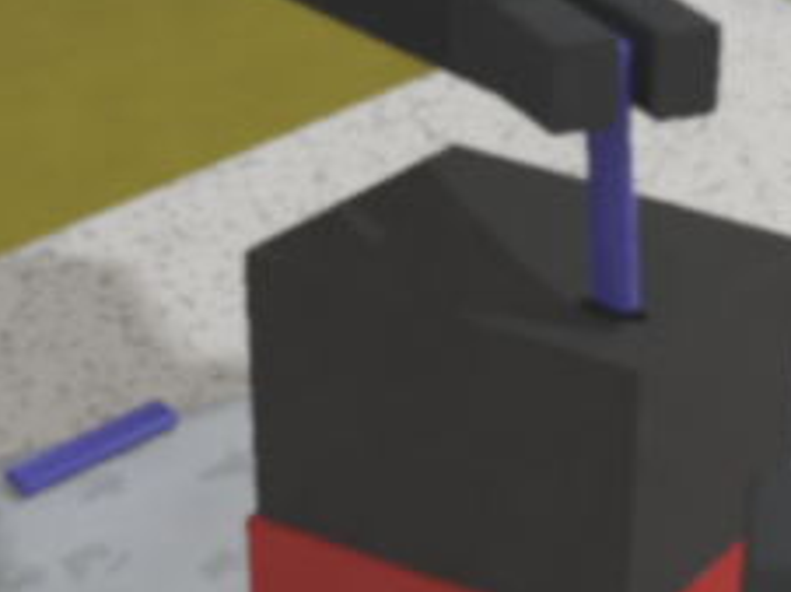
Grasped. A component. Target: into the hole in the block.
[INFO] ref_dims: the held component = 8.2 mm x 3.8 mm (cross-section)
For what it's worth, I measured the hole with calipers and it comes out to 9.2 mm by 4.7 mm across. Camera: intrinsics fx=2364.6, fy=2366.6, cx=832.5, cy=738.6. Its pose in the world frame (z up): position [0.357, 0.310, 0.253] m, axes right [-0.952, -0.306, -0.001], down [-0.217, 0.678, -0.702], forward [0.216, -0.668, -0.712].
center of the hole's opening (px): (612, 310)
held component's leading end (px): (614, 302)
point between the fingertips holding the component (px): (637, 80)
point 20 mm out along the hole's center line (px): (619, 140)
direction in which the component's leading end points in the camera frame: [-0.01, 0.85, 0.53]
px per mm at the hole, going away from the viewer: 3.7

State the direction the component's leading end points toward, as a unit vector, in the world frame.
[-0.06, 0.22, -0.97]

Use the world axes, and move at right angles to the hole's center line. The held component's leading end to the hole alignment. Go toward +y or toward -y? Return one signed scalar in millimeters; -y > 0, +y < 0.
2.4

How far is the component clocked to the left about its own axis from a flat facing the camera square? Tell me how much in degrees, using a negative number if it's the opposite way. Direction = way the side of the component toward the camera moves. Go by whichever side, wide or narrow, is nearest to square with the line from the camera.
-28

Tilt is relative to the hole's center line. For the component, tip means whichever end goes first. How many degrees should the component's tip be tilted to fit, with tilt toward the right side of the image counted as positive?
-4°

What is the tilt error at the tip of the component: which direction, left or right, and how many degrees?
Right, 4°

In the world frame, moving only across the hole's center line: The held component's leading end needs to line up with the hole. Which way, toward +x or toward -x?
+x

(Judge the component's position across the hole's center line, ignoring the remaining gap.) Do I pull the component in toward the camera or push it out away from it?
Push it out away from the camera, 2.7 mm.

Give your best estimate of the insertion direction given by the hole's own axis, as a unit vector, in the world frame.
[0.03, 0.21, -0.98]

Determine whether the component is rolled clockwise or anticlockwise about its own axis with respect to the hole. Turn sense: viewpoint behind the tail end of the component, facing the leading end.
clockwise

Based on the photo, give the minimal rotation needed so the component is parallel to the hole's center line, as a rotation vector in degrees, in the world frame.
[-1, -5, -1]
